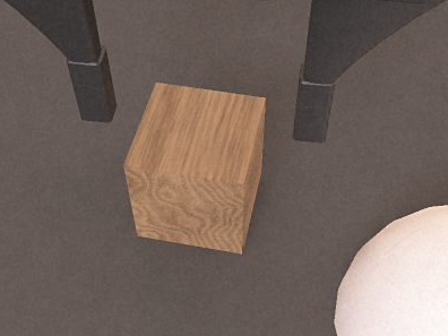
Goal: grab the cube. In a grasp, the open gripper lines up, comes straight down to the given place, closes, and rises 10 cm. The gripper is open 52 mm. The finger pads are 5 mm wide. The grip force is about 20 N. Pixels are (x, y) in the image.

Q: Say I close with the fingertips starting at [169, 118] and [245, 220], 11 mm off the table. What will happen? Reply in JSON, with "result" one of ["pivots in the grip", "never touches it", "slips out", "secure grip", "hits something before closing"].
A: {"result": "hits something before closing"}
